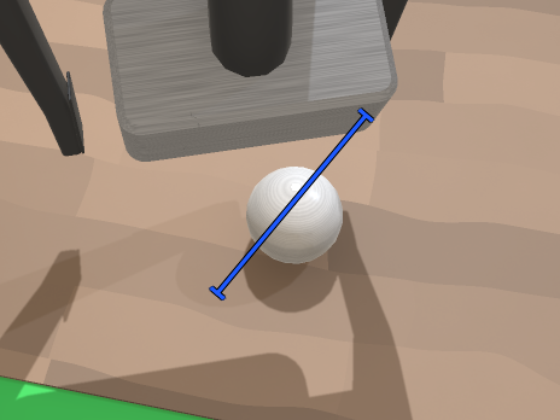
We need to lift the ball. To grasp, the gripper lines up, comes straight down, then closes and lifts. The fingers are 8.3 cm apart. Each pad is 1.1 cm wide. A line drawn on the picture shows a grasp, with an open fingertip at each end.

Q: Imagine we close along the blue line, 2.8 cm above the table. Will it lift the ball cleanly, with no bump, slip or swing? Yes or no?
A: No
